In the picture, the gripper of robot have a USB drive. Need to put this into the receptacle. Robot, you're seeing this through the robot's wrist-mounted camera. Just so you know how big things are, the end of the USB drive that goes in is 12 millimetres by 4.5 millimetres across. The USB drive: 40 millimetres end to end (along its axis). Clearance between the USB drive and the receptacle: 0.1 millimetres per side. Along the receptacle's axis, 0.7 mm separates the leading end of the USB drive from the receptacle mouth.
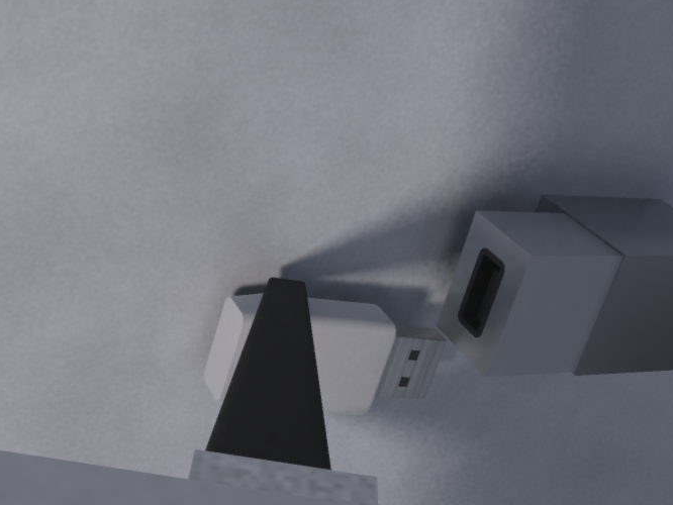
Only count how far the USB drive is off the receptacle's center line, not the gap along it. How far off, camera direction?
14 mm too far from the camera.

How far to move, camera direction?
14 mm toward the camera.

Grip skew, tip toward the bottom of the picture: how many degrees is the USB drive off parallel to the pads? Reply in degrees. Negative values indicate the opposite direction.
10

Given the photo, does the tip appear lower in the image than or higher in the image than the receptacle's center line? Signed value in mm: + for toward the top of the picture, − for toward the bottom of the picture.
-12

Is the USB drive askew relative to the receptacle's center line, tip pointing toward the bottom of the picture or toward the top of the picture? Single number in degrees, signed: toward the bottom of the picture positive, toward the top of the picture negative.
6

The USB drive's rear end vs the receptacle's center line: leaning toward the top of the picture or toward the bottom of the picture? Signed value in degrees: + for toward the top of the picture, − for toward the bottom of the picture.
6

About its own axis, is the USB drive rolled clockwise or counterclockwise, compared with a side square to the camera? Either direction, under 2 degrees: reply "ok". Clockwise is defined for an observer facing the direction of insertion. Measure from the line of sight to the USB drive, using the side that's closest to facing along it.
clockwise

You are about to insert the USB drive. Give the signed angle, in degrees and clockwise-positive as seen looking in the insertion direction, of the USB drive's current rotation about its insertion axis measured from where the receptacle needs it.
-3°

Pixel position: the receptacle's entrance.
x=480, y=292

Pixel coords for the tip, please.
x=430, y=363

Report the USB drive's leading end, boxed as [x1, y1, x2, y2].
[412, 327, 448, 400]

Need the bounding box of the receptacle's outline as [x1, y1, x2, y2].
[461, 253, 501, 332]

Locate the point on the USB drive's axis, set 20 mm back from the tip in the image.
x=331, y=356

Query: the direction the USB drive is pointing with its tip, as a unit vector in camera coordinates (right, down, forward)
[0.91, 0.13, 0.41]

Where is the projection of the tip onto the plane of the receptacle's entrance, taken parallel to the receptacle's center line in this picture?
x=433, y=363
